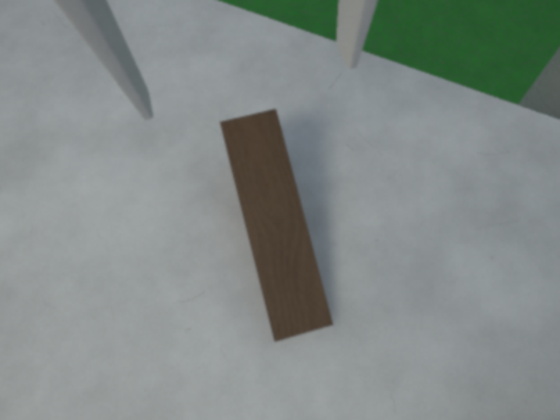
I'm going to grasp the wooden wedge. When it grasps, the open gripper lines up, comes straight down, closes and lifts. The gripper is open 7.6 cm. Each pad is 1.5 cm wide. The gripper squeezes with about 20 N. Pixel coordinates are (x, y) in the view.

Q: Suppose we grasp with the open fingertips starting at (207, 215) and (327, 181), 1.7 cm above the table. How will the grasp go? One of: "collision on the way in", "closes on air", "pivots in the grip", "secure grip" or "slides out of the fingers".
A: secure grip
